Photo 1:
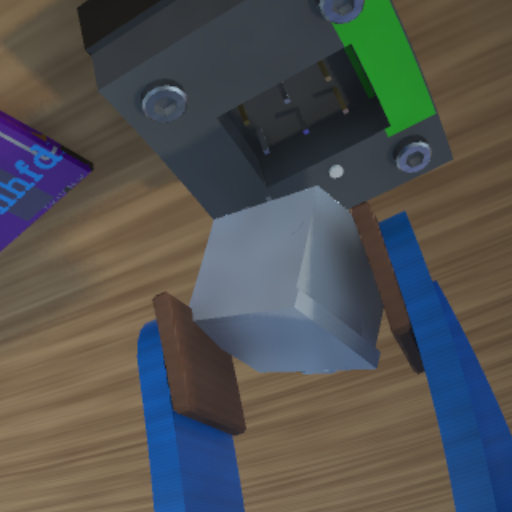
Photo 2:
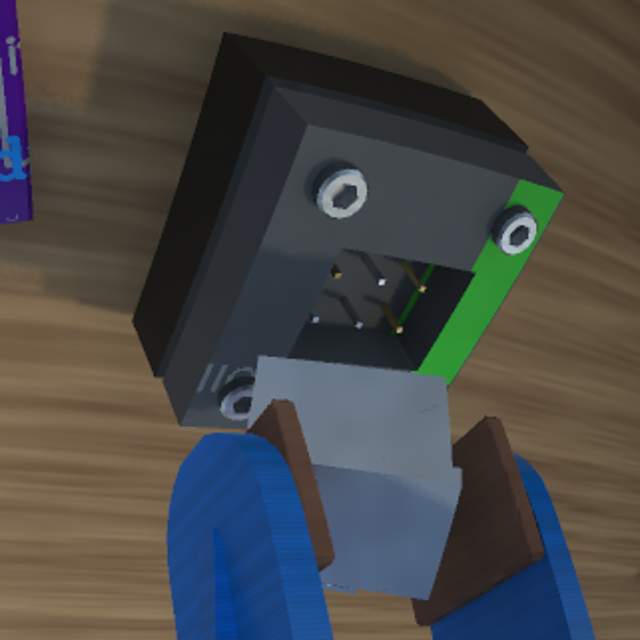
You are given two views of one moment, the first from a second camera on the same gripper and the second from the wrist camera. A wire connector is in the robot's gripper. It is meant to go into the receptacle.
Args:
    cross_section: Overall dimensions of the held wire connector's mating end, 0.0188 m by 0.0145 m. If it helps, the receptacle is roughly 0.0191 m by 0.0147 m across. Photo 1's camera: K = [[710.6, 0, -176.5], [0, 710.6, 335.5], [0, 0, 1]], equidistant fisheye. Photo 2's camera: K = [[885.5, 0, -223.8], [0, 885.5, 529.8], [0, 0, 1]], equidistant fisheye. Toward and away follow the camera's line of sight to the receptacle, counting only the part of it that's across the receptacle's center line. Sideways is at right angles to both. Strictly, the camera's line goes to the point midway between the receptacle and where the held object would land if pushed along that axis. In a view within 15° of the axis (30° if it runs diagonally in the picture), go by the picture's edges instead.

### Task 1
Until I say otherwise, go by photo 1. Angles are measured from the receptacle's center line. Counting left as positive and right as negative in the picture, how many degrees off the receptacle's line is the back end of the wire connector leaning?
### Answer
27.3°
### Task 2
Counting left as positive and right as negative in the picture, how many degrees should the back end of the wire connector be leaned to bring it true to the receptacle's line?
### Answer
-27.3°
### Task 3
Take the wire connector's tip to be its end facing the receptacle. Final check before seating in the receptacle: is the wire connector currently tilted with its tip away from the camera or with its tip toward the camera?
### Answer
It is tilted with its tip 5.3° toward the camera.
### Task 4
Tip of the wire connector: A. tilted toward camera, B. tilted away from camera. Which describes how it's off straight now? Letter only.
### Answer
A
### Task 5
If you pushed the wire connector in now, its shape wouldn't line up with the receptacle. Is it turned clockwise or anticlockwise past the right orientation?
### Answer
It's turned anticlockwise past it.
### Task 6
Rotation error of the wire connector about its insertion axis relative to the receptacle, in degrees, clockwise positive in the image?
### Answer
-21.8
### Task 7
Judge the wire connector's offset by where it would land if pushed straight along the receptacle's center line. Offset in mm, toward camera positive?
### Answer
-7 mm
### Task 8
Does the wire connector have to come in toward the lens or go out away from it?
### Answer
in
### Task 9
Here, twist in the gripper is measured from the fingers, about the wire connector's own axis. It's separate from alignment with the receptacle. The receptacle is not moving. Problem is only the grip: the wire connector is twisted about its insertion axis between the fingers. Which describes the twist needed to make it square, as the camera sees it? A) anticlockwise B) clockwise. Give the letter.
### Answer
B
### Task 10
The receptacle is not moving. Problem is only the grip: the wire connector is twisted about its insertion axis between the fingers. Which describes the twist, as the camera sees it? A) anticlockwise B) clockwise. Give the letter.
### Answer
A
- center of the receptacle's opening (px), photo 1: (307, 121)
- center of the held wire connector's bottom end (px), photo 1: (302, 231)
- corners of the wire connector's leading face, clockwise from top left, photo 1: (214, 217), (317, 183), (394, 248), (288, 270)
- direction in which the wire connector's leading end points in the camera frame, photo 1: [0.41, -0.91, 0.11]
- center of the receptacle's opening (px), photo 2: (384, 314)
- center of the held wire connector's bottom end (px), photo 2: (346, 422)
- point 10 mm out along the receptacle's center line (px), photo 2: (425, 383)
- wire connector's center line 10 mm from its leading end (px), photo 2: (342, 492)
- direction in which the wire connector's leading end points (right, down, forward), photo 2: [0.47, -0.72, 0.51]
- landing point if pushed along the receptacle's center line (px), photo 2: (311, 355)
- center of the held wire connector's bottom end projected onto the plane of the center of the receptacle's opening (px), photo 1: (284, 175)
